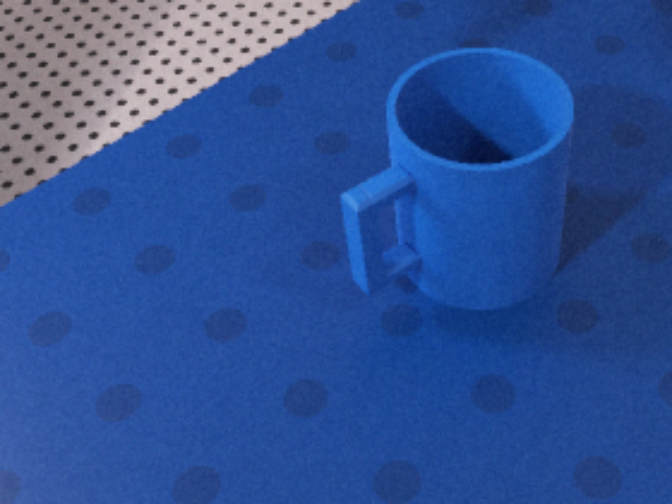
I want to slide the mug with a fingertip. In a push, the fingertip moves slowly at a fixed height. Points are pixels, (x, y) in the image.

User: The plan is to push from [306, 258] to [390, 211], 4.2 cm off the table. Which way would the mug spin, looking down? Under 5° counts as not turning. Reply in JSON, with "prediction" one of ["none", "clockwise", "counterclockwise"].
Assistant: {"prediction": "none"}
